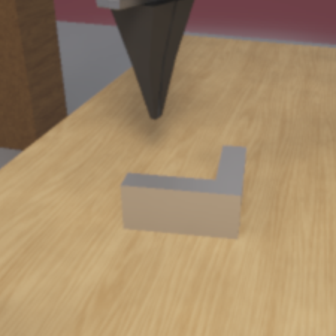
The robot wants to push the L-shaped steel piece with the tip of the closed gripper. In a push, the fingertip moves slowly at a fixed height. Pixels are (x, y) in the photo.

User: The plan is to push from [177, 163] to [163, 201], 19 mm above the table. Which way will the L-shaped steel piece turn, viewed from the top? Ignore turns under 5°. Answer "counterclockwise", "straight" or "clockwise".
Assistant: counterclockwise
